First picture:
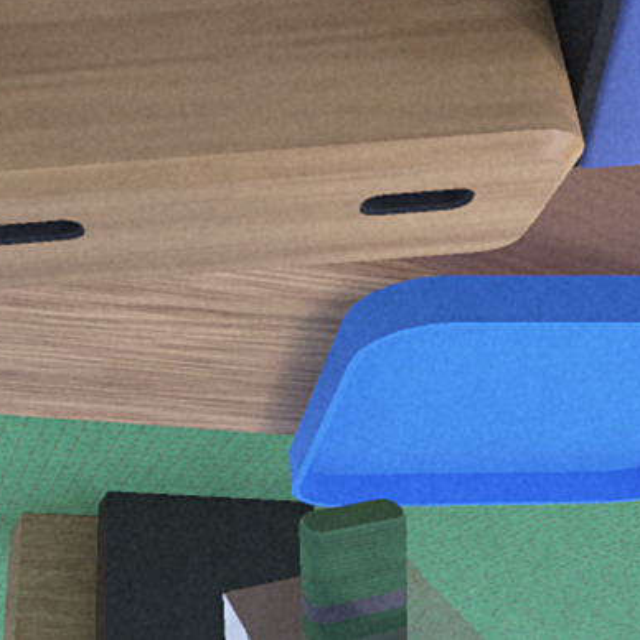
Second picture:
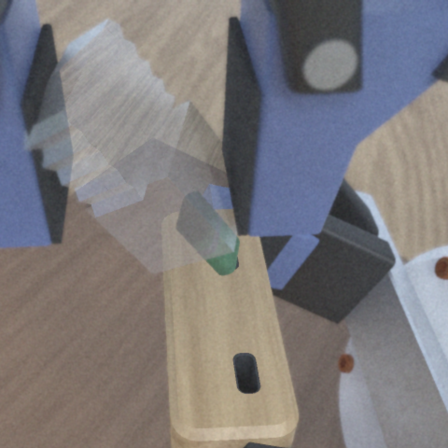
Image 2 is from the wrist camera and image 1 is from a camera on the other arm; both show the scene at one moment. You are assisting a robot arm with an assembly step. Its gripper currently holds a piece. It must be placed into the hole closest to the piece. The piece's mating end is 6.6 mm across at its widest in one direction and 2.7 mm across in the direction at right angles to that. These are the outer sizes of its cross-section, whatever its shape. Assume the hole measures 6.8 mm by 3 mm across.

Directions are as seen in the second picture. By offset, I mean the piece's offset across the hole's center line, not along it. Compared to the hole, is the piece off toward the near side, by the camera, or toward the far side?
Toward the far side, 5.7 mm.
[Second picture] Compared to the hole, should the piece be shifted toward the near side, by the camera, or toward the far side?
Toward the near side, 5.7 mm.
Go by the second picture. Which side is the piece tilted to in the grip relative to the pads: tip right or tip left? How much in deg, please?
34° right
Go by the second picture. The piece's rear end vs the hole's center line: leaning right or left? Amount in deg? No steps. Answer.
34° left
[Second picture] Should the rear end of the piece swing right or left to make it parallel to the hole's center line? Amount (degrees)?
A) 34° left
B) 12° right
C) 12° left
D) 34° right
D
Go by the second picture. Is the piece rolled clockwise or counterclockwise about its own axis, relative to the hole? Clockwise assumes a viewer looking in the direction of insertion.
clockwise
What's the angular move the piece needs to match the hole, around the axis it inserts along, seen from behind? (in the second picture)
17 degrees counterclockwise
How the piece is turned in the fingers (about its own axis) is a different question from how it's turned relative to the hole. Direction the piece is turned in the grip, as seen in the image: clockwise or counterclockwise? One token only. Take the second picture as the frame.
clockwise
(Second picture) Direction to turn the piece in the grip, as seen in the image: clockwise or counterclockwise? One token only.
counterclockwise
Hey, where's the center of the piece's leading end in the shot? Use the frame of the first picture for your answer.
x=352, y=514
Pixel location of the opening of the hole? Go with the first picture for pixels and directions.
x=416, y=202
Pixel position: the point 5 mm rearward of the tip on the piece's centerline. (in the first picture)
x=354, y=588
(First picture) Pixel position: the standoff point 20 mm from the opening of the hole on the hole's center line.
x=469, y=516
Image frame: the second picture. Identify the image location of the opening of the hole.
x=246, y=372
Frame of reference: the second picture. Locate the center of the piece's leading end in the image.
x=229, y=257
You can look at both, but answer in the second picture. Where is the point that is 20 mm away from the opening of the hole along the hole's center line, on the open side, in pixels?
x=257, y=286
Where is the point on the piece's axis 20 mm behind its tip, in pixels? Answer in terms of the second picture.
x=143, y=160
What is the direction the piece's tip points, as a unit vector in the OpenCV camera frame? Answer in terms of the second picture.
[0.58, 0.59, 0.56]
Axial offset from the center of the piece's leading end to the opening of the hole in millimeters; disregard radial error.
19.1 mm
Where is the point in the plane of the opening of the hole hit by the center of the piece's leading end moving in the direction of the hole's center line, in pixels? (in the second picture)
x=223, y=340
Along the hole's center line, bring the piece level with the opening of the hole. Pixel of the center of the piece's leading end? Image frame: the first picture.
x=316, y=226
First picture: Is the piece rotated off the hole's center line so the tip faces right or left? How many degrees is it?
7° right
